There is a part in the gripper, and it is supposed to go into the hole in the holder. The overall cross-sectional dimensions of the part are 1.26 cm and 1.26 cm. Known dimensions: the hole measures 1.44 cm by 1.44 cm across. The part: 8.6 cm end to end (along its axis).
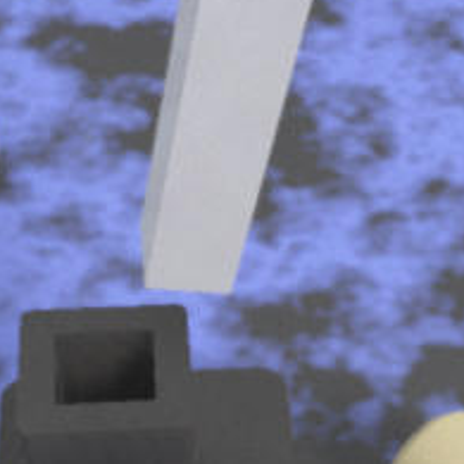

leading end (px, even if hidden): [184, 262]
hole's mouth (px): [104, 366]
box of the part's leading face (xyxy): [145, 233, 223, 293]
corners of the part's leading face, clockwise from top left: [145, 233], [217, 238], [223, 293], [149, 288]
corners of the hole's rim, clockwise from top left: [55, 333], [152, 329], [156, 400], [54, 404]
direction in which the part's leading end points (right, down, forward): [-0.20, 0.51, 0.84]
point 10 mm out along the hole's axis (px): [99, 314]
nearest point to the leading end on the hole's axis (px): [101, 335]
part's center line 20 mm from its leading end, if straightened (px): [180, 147]
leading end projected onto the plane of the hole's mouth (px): [185, 293]
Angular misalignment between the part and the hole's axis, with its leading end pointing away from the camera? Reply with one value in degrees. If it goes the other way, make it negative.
5.8
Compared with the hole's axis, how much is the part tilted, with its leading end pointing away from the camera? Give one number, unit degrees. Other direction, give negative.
5.8
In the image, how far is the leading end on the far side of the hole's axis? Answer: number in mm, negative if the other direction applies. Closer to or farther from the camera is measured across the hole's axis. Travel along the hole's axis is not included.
14.4
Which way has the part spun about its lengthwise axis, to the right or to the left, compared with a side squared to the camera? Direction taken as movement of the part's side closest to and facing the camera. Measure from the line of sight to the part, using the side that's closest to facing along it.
right
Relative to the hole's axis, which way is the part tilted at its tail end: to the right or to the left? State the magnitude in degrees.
10.2° right
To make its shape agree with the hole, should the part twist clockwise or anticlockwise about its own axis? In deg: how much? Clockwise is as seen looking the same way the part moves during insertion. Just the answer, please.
1.7° clockwise
